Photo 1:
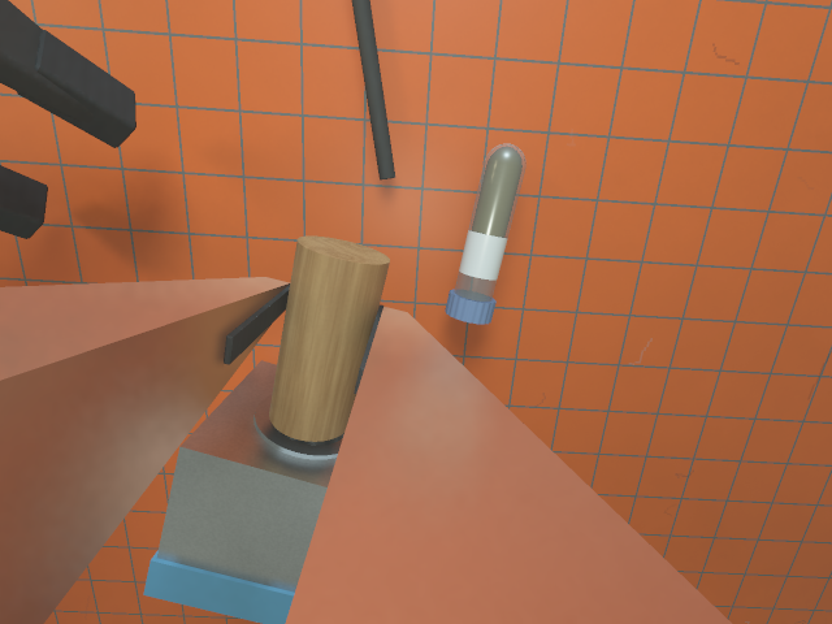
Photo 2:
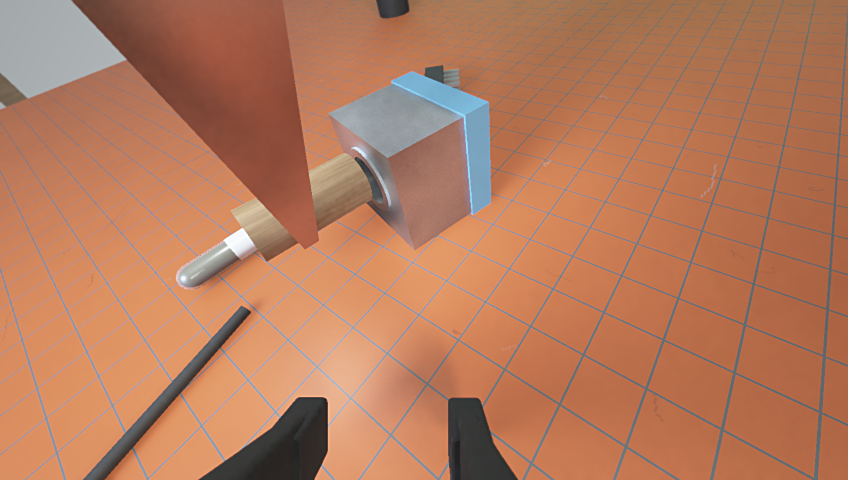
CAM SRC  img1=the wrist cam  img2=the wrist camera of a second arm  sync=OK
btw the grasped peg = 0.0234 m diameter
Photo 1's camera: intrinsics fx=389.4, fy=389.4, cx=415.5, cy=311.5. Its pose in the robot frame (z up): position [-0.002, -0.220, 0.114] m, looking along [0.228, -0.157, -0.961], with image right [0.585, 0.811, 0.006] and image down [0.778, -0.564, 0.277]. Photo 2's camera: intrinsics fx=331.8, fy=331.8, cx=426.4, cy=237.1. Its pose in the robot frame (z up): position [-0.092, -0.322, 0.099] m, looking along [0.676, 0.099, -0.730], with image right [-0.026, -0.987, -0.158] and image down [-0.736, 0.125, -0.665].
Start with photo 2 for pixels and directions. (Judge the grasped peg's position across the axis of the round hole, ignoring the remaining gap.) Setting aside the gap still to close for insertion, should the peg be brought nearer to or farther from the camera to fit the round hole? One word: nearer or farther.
farther

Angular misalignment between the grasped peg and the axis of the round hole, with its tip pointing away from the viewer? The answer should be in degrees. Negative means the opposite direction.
5.2

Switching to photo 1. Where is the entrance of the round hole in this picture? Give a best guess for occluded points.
[310, 419]

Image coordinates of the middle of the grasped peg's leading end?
[311, 414]

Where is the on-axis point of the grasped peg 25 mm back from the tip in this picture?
[326, 338]

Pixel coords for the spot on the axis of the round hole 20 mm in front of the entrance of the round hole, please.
[328, 362]

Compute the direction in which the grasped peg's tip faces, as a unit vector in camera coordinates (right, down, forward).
[-0.25, 0.92, 0.31]

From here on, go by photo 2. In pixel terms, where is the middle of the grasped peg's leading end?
[356, 177]

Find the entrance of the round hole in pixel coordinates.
[368, 181]

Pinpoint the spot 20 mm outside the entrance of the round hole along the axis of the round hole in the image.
[330, 202]

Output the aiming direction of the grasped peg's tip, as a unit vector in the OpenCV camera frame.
[0.75, -0.53, 0.39]

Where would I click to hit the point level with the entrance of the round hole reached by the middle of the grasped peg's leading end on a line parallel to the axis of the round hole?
[365, 172]

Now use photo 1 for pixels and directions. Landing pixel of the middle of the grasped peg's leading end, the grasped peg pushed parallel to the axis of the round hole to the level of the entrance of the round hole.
[307, 428]

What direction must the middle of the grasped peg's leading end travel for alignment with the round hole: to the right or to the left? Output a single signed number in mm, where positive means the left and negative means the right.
-0.2

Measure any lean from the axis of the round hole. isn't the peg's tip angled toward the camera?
no

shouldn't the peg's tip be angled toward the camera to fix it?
yes
